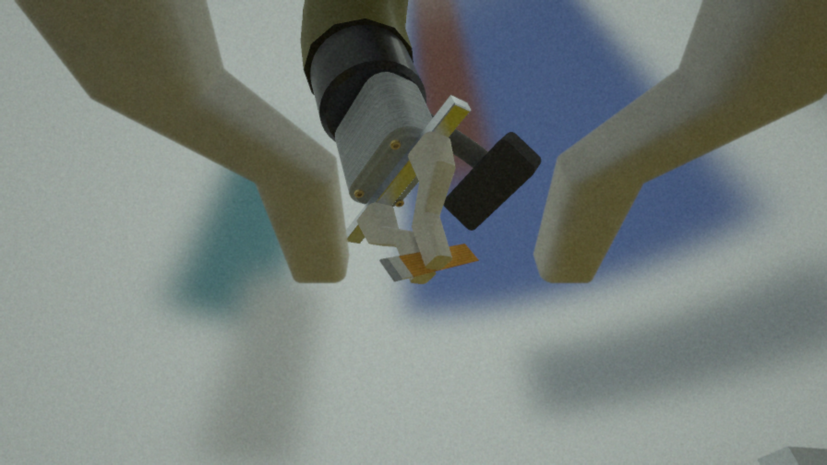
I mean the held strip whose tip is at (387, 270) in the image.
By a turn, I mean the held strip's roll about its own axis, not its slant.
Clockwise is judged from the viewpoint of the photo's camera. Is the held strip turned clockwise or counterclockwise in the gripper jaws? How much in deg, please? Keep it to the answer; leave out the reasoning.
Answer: 7° counterclockwise
